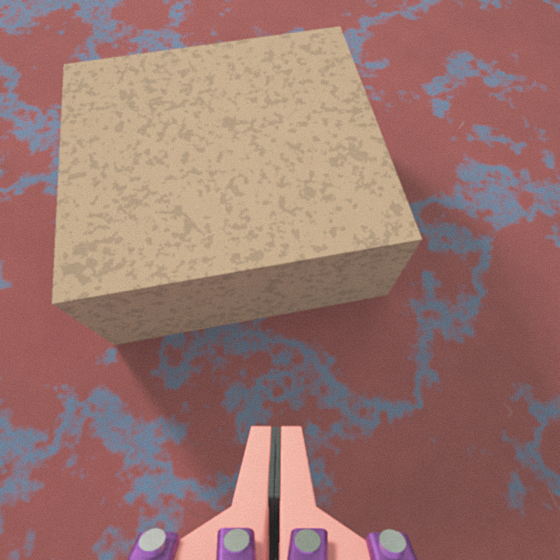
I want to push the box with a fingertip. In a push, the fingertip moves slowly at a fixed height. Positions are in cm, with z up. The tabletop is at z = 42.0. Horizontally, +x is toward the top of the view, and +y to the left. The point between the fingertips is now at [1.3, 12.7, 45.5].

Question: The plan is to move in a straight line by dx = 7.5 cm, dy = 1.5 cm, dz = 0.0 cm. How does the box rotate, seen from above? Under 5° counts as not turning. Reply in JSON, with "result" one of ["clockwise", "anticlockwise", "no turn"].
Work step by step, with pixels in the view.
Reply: The push goes from [276, 462] to [234, 229].
In the view, it goes mostly up.
The center of mass is at [229, 182]. Projected to the push's height, it's at [225, 163].
The push's line passes through the center of mass.
Pushing up, through the center of mass, slides it with almost no turn.
Answer: {"result": "no turn"}

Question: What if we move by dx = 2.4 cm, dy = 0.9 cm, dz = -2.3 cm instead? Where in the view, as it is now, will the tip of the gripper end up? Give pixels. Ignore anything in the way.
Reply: [253, 386]

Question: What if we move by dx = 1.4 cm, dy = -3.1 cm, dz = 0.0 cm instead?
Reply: [384, 409]

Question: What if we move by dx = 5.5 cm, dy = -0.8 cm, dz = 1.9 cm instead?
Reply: [303, 254]

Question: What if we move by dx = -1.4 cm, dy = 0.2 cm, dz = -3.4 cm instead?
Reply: [273, 504]
